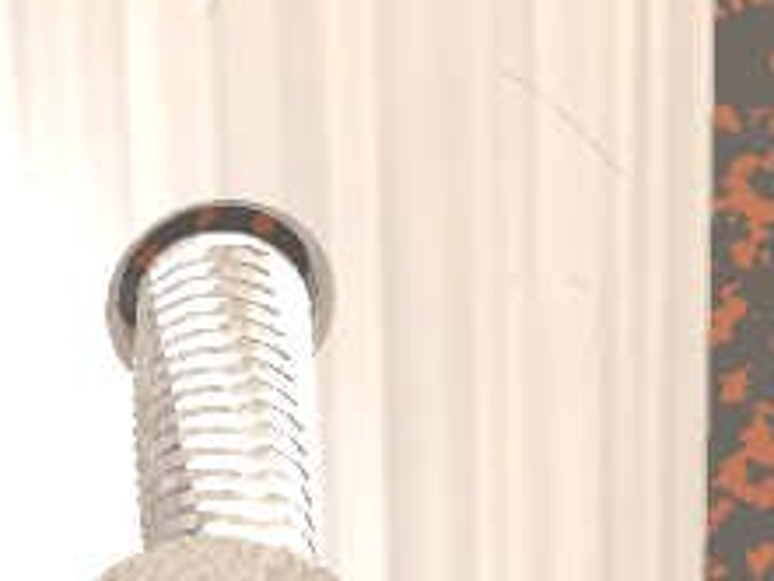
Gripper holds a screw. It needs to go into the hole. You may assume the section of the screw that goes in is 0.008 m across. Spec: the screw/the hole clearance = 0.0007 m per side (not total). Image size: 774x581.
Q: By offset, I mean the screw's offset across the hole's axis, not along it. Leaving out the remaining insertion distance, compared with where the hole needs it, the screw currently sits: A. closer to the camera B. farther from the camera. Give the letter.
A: A

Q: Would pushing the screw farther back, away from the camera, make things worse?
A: No

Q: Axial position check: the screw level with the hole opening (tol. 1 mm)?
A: Yes

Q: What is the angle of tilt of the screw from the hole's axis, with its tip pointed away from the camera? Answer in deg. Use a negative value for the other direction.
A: -2.8
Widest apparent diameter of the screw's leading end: 169 px
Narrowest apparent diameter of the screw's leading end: 139 px
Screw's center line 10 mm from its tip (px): [222, 446]
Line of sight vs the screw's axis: 36.7°

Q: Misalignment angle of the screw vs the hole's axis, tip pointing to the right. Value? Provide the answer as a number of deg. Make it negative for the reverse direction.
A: 11.3

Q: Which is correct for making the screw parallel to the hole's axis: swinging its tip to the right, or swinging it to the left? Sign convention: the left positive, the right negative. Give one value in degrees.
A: 11.3
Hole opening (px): [220, 304]
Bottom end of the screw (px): [223, 299]
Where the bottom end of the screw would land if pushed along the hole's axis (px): [219, 288]
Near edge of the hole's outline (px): [192, 218]
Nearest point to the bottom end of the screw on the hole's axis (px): [224, 314]
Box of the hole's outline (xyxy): [120, 212, 320, 394]
